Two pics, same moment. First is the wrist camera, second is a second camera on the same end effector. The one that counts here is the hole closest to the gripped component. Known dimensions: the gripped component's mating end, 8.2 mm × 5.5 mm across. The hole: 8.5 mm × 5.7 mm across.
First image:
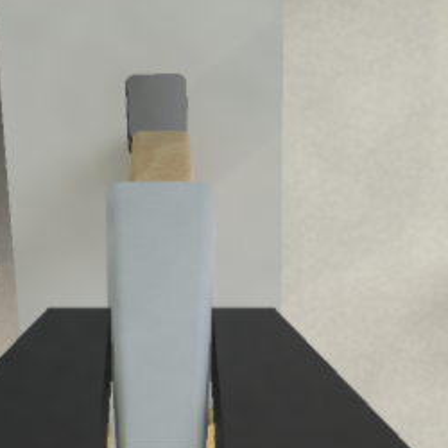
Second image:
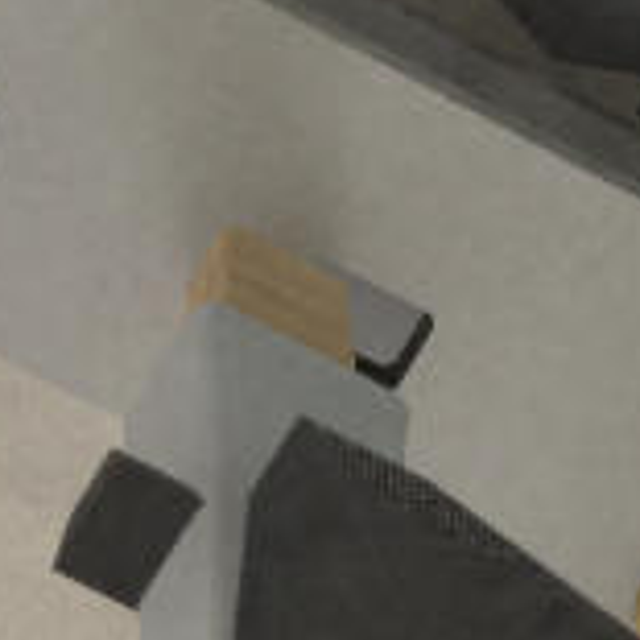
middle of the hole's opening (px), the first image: (156,115)
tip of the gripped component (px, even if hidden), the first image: (161,169)
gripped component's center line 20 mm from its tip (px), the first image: (161,275)
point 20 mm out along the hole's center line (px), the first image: (154,220)
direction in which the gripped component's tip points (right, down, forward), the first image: [0.00, -0.26, 0.96]
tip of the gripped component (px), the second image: (266,288)
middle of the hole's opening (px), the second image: (352,325)
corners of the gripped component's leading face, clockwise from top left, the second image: (229,220), (348,283), (303,355), (185,293)
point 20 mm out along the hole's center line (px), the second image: (355,496)
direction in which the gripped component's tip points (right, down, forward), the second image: [0.00, -0.26, 0.96]
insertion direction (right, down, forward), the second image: [0.03, -0.24, 0.97]
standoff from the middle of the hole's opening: 0.3 mm
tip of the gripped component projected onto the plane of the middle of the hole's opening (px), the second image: (267,286)
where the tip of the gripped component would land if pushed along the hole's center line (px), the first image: (161,167)
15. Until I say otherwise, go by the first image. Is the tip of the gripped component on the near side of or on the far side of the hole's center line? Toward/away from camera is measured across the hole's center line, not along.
far side
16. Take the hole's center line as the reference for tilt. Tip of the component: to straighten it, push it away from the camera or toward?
Toward
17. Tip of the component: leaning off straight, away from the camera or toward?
Away
